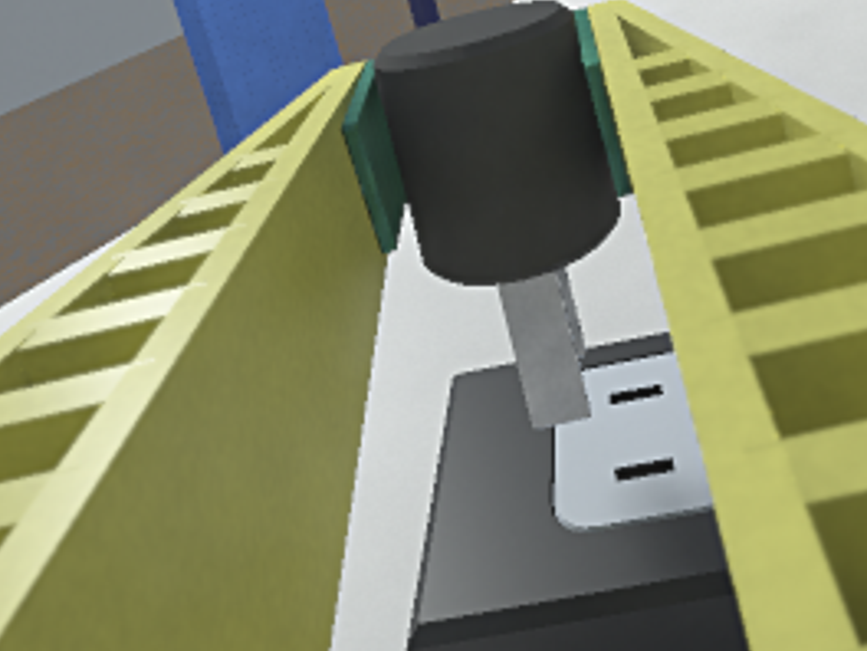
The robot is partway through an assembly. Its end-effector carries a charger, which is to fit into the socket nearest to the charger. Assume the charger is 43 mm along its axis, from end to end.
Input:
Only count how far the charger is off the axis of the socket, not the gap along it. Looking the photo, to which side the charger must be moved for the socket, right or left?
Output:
Right
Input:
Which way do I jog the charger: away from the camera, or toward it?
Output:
away
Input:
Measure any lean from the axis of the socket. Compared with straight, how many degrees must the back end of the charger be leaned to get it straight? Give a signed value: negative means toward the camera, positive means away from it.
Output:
-6.7°
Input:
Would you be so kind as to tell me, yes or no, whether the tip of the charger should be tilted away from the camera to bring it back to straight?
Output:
Yes
